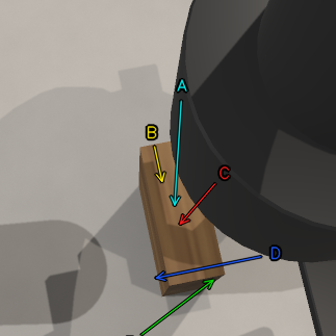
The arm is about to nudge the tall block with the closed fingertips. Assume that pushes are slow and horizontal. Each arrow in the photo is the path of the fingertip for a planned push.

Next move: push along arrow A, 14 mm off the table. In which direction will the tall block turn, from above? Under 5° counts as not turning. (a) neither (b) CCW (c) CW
a
